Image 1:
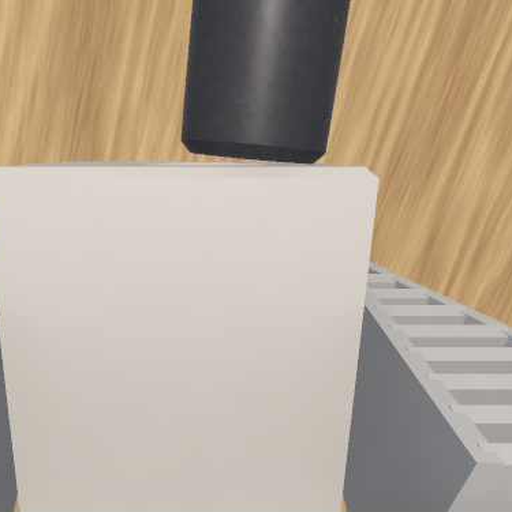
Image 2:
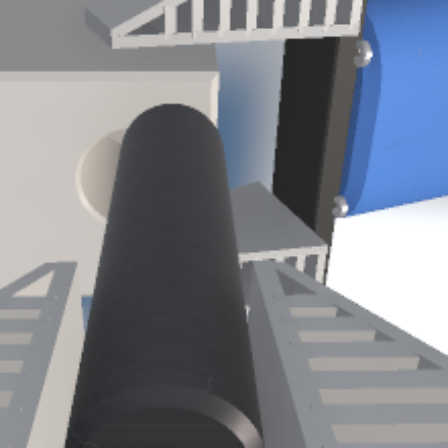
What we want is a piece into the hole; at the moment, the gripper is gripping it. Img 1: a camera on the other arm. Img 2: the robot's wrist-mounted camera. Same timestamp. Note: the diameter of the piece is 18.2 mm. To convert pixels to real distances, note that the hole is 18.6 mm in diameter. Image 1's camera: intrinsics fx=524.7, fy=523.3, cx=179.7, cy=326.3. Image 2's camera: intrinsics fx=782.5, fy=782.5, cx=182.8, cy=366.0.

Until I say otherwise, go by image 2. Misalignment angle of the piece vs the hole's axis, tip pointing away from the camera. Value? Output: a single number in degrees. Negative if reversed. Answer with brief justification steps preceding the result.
If it were straight, the piece would be seen about 24° from end-on
It's seen about 19° from end-on
Its back end leans 24 - 19 = 5° nearer to the camera, so its tip points further from the camera
Final answer: 5
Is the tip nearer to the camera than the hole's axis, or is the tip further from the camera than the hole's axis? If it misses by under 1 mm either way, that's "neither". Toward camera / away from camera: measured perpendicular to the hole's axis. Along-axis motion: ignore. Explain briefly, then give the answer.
Image 2: tip at (172, 153), hole at (131, 182)
Image 1: tip at (251, 158), hole at (202, 164)
Let g be the gap along the axis, d the offset away from image 2's camera, and s the offset to the right in image 2
s ≈ 7.3 mm
In image 2 it looks -5.5 mm out along the axis: 0.44 g + 0.9 d - 0.05 s = -5.5
In image 1 it looks 0.7 mm out along the axis: 1.0 g - 0.02 s = 0.7
Solving: g = 0.8 mm, d = -6.1 mm
Final answer: Nearer
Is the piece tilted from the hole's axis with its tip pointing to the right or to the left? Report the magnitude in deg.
1 degree right
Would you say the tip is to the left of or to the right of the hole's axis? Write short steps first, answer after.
Tip at (172, 153), hole at (131, 182)
Gap along the axis ≈ 0.9 mm
Pushed straight in, it lands at (172, 151)
Its miss has a component of 40.6 px to the right
Scale that way ≈ 5.56 px/mm
Offset = 40.6 / 5.56 = 7.3 mm
Final answer: Right
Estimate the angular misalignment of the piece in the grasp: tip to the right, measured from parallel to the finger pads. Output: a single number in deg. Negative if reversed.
1
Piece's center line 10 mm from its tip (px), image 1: (261, 72)
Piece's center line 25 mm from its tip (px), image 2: (171, 209)
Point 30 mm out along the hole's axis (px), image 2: (125, 271)
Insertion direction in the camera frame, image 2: [-0.02, -0.63, 0.77]
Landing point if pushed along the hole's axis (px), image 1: (250, 165)
